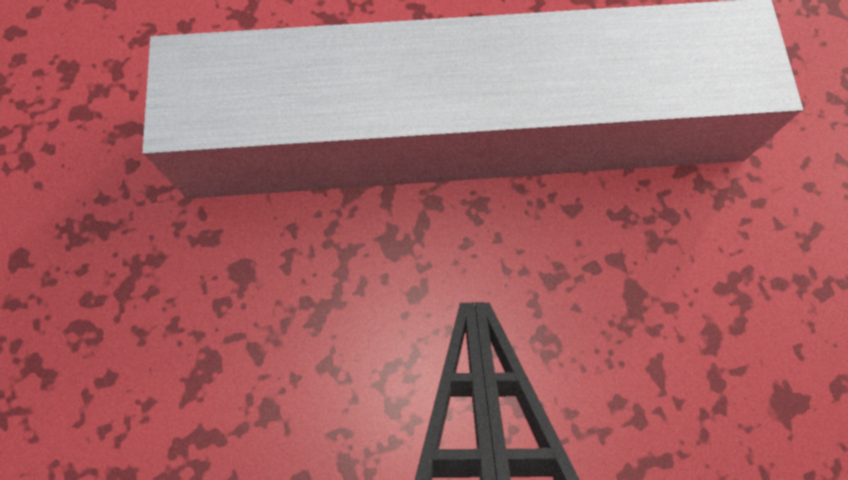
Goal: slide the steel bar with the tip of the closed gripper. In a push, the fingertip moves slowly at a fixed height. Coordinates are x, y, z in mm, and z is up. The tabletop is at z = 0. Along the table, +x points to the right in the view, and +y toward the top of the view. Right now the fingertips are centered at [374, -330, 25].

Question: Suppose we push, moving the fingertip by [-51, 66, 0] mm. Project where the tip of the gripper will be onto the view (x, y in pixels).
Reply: [279, 68]

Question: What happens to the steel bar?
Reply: It slides, and turns clockwise by about 15° (seen from above).

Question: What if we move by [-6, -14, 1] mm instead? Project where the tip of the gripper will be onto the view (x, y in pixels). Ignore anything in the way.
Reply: [449, 370]

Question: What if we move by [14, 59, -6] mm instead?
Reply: [517, 103]
